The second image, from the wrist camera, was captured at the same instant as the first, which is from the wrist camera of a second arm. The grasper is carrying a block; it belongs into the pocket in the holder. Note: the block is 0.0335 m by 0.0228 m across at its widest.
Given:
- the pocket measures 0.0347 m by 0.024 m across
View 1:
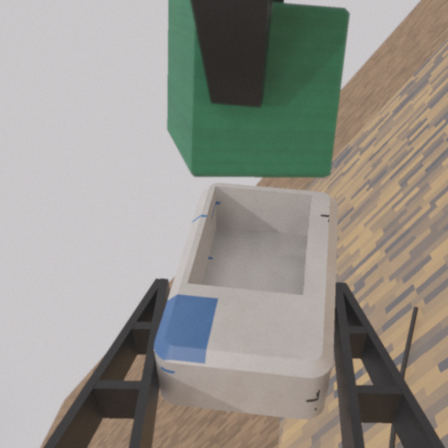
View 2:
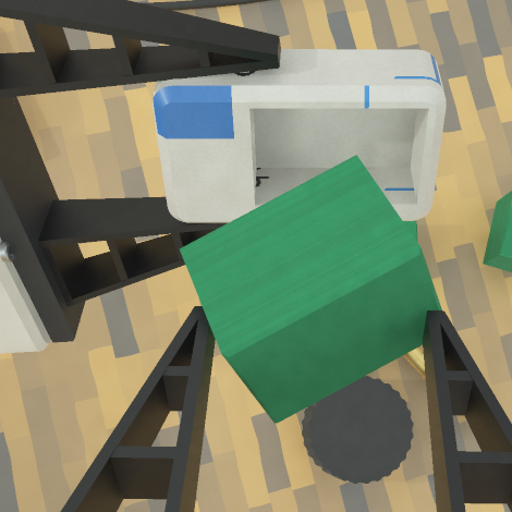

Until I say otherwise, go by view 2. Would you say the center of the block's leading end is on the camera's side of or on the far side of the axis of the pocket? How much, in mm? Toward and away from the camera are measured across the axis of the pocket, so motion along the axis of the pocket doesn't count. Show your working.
View 2: leading end at (289, 241), pocket at (337, 158)
View 1: leading end at (239, 153), pocket at (255, 235)
Let g be the gap along the axis, d the offset away from view 2's camera, and s the offset to the right in view 2
s ≈ -9.8 mm
In view 2 it looks 13.8 mm out along the axis: 0.59 g + 0.8 d + 0.04 s = 13.8
In view 1 it looks 14.9 mm out along the axis: 0.77 g - 0.04 d + 0.64 s = 14.9
Solving: g = 27.4 mm, d = -2.4 mm
=> camera's side, 2.4 mm
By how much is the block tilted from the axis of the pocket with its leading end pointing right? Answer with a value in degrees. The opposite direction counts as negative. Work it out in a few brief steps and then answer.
Leading end at (289, 241)
20 mm back along its center line: (331, 319)
If it were straight, that would be at (290, 324)
The difference has a component of 41.5 px right
At about 6.19 px/mm, that's 41.5 / 6.19 = 6.7 mm
Its back end leans asin(6.7 / 20) = 20° that way, so its leading end points left
=> -20
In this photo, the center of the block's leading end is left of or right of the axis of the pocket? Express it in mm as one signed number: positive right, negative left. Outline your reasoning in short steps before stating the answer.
Leading end at (289, 241), pocket at (337, 158)
Gap along the axis ≈ 27.5 mm
Pushed straight in, it lands at (288, 149)
Its miss has a component of 48.7 px left
Scale that way ≈ 4.95 px/mm
Offset = 48.7 / 4.95 = 9.8 mm
=> -9.8
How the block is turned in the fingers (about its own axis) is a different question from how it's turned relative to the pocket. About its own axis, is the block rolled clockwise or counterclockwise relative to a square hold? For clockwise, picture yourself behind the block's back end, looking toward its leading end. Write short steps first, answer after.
Across its leading end, its midline runs from (209, 284) to (369, 199)
Square in the fingers, that would run from (201, 263) to (372, 220)
So it's rolled about 20° counterclockwise
=> counterclockwise
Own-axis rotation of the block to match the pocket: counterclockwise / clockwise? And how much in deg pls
clockwise, 20°
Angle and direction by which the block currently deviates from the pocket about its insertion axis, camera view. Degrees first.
20° counterclockwise
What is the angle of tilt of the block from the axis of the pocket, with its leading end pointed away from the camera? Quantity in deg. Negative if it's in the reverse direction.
-1
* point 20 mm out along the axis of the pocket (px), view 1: (257, 159)
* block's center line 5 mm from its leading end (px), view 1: (241, 125)
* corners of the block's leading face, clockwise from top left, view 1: (170, 133), (272, 136), (324, 177), (194, 177)
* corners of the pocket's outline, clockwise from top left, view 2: (249, 108), (428, 108), (416, 204), (254, 205)
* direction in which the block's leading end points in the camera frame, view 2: [-0.38, -0.67, 0.64]
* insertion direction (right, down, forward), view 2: [-0.05, -0.71, 0.70]
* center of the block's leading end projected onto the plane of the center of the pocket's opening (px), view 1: (238, 263)
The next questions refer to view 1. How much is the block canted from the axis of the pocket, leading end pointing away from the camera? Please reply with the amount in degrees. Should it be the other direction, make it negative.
-19
